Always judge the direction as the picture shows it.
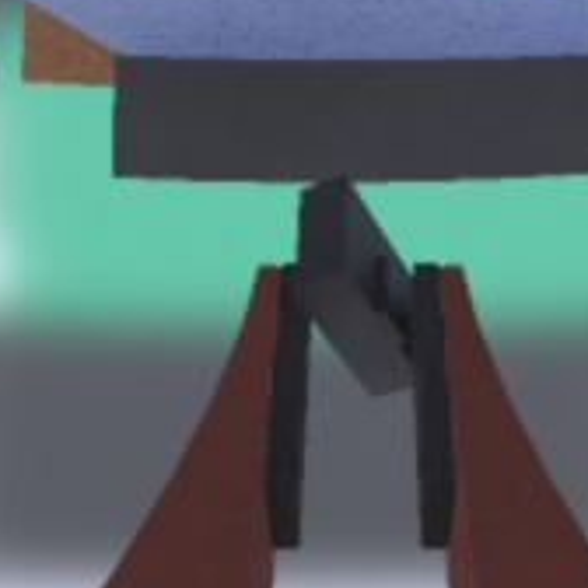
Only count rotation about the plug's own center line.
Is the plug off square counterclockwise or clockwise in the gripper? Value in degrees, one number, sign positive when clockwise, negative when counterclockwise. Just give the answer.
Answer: -24
